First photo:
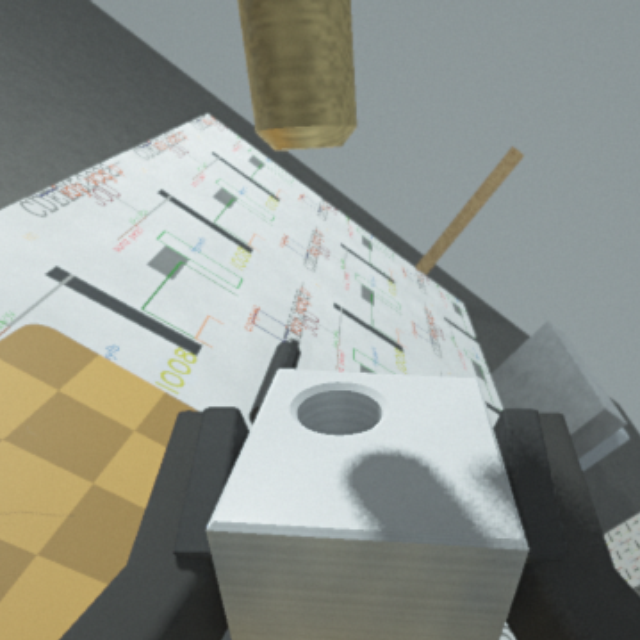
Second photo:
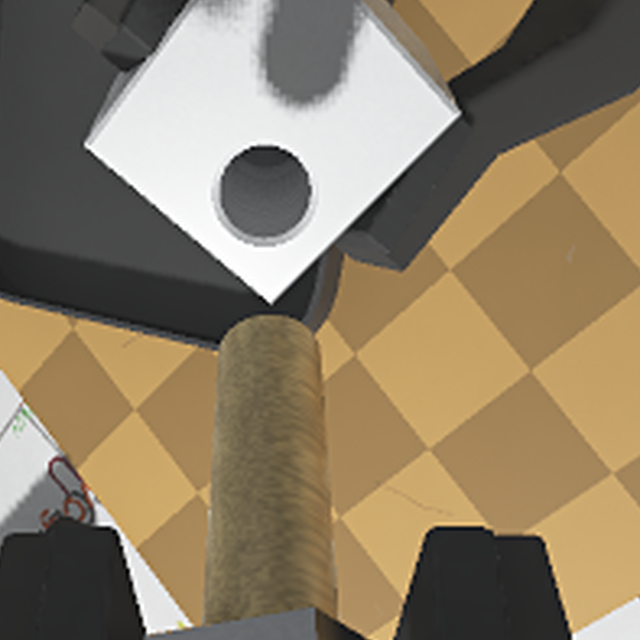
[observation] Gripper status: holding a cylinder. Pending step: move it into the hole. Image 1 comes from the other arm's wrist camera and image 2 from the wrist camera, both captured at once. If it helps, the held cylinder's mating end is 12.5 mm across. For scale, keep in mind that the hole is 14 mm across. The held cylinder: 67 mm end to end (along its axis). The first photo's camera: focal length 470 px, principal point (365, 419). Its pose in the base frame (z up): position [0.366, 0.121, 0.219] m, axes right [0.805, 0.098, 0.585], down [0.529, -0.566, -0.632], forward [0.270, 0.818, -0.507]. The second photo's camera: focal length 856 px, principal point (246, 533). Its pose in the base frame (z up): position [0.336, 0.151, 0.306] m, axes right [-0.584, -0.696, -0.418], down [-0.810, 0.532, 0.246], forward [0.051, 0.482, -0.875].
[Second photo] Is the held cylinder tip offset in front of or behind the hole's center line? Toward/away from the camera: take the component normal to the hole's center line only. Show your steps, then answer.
The second photo: tip at (269, 348), hole at (265, 195)
The first photo: tip at (308, 148), hole at (339, 406)
Let g be the gap along the axis, d the offset away from the second photo's camera, and s the offset to the right in the second photo
s ≈ 0.8 mm
In the second photo it looks 17.5 mm out along the axis: 0.35 g + 0.94 d - 0.01 s = 17.5
In the first photo it looks 32.4 mm out along the axis: 0.84 g + 0.43 d - 0.32 s = 32.4
Solving: g = 36.3 mm, d = 5.1 mm
Answer: Behind

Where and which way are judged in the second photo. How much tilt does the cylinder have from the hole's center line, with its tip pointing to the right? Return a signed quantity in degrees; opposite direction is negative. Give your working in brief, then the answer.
Tip at (269, 348)
30 mm back along its center line: (270, 531)
If it were straight, that would be at (268, 506)
The difference has a component of 1.5 px to the right
At about 10.14 px/mm, that's 1.5 / 10.14 = 0.1 mm
Its rear end leans asin(0.1 / 30) = 0° that way
Answer: 0

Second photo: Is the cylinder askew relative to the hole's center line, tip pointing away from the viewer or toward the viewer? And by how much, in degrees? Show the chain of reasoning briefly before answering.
Tip at (269, 348)
30 mm back along its center line: (270, 531)
If it were straight, that would be at (268, 506)
The difference has a component of 26.4 px away from the viewer
At about 7.63 px/mm, that's 26.4 / 7.63 = 3.5 mm
Its rear end leans asin(3.5 / 30) = 7° that way, so its tip points toward the viewer
Answer: 7 deg toward
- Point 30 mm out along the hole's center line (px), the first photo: (338, 206)
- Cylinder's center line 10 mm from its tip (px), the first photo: (299, 48)
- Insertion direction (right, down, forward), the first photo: [-0.02, 0.83, 0.56]
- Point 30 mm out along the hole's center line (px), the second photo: (263, 286)
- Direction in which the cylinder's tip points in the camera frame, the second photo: [0.02, -0.75, 0.66]
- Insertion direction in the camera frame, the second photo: [0.02, -0.67, 0.74]
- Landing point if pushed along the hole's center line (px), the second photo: (270, 229)
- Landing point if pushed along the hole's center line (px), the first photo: (317, 394)
